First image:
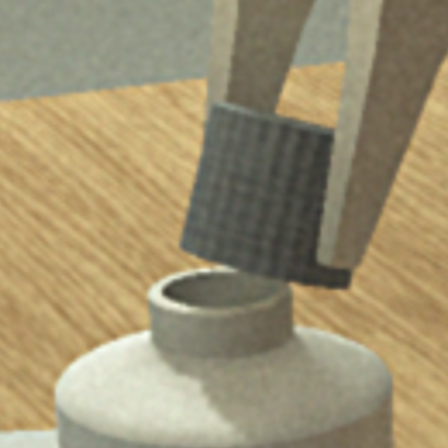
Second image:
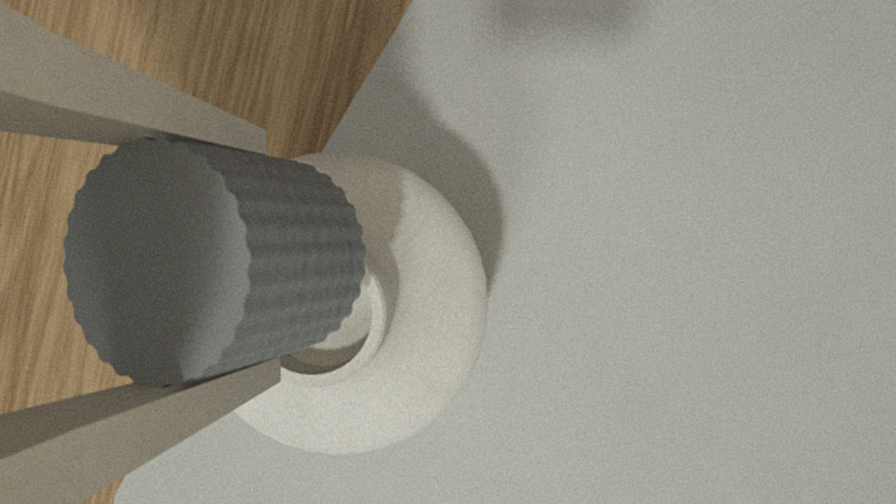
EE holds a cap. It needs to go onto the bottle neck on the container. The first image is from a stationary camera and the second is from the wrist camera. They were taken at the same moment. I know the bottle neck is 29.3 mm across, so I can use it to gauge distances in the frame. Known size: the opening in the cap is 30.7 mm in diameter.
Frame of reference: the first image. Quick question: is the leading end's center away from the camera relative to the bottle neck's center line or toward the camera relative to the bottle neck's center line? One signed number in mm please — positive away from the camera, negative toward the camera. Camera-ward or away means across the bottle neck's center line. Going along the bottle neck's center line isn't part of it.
-7.7

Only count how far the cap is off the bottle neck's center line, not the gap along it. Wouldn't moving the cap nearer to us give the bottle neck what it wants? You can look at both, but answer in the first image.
No

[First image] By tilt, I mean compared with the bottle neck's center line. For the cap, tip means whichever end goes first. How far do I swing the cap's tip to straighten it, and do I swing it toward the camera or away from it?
12°, away from the camera

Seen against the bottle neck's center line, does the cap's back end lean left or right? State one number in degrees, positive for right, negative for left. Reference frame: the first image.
15

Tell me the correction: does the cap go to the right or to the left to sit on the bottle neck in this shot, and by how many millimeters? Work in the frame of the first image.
To the left, 9.0 millimeters

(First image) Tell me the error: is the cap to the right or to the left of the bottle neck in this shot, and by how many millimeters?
To the right, 9.0 millimeters
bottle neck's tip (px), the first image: [220, 289]
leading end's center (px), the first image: [264, 267]
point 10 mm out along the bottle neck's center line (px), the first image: [218, 241]
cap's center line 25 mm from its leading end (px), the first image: [293, 145]
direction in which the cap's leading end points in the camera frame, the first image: [-0.24, 0.96, 0.15]
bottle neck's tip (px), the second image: [311, 313]
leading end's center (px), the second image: [283, 255]
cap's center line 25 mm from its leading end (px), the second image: [175, 261]
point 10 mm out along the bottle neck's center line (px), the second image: [295, 319]
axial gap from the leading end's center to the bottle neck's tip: 6.7 mm
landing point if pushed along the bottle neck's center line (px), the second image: [294, 255]
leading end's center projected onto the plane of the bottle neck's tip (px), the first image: [265, 299]

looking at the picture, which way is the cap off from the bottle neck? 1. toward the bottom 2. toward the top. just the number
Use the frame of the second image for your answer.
2

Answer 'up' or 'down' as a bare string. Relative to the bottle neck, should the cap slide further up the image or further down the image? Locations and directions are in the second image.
down
